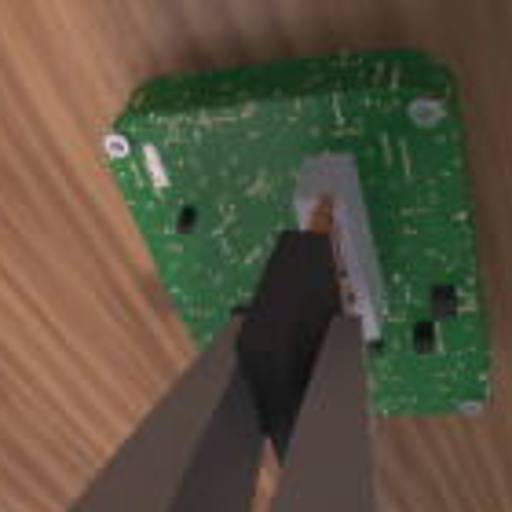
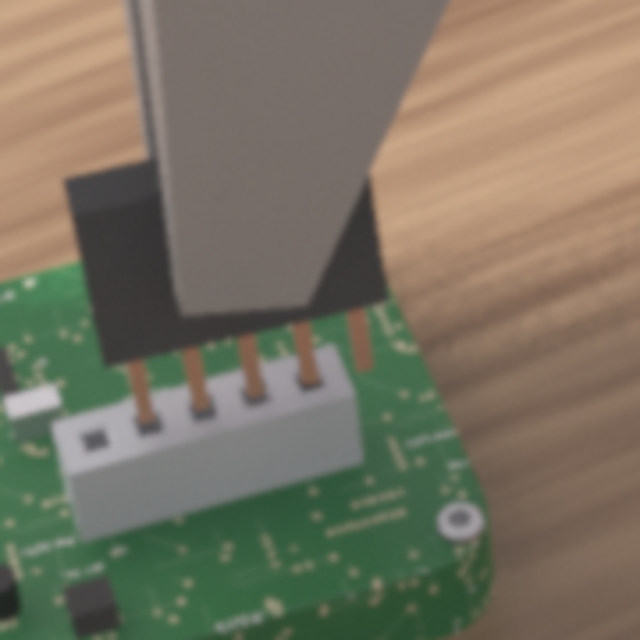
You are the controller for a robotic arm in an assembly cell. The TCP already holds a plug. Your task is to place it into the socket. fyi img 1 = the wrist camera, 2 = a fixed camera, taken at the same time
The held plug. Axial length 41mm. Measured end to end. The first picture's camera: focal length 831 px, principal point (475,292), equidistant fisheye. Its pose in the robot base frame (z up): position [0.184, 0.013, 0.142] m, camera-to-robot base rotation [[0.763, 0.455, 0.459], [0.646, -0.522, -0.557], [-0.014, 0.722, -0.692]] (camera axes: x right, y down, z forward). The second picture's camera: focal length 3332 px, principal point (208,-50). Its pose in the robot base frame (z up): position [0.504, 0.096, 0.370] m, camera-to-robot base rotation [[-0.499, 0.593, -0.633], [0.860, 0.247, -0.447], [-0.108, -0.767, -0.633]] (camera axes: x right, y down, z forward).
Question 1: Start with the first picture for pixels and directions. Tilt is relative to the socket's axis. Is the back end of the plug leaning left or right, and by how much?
Left, 6°

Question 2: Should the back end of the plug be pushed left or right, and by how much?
Right, 6°

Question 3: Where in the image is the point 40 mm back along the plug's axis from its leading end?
(285,417)

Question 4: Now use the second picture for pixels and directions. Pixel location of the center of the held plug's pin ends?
(255,391)

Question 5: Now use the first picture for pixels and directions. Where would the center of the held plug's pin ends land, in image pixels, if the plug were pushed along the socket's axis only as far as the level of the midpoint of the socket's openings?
(341,248)

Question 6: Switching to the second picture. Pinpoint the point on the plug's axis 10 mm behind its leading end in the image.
(245,337)

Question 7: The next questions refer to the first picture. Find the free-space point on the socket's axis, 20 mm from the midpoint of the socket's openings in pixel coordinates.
(326,345)

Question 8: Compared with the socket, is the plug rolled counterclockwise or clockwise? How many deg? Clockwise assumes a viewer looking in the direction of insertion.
Clockwise, 4°

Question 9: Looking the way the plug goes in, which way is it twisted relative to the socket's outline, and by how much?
Clockwise, 4°

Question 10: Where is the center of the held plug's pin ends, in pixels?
(339,257)

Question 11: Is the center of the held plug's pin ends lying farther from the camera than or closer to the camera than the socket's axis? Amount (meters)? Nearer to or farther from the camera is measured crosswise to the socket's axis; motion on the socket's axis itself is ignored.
Closer, 0.0078 m

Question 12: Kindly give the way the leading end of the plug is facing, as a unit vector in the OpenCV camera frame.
[0.13, -0.73, 0.67]

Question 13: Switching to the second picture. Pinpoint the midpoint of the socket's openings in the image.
(203,408)

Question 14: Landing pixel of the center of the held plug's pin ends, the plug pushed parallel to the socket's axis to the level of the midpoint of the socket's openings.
(257,404)

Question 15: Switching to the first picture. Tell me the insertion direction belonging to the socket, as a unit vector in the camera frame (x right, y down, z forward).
[0.01, -0.72, 0.69]

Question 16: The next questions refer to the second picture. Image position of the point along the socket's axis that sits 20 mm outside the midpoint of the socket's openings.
(187,311)

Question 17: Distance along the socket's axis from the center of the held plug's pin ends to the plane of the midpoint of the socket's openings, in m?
0.0028 m

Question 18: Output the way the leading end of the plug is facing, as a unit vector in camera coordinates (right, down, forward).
[0.15, 0.83, 0.54]

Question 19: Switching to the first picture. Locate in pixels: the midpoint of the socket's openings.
(338,274)

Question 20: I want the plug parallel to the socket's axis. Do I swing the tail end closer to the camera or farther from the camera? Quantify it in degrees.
Closer, 3°

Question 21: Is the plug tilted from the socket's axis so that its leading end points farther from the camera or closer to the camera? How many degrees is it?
Closer, 3°
